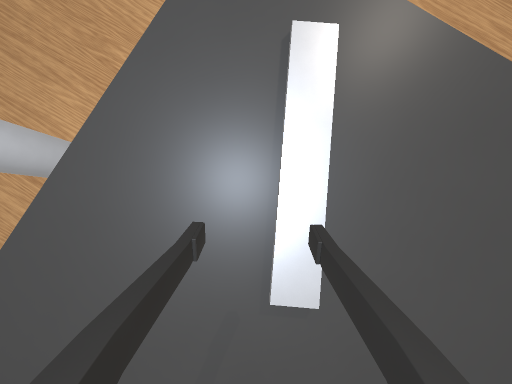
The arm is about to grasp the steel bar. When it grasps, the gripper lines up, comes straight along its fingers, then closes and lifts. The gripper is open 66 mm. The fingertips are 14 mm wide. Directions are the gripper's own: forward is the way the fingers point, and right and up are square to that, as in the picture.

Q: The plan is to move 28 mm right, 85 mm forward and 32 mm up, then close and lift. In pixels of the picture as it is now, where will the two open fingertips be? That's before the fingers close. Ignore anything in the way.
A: (253, 160) and (323, 162)

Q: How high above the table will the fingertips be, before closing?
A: 8 mm

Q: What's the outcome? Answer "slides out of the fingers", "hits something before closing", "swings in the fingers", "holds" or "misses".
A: hits something before closing
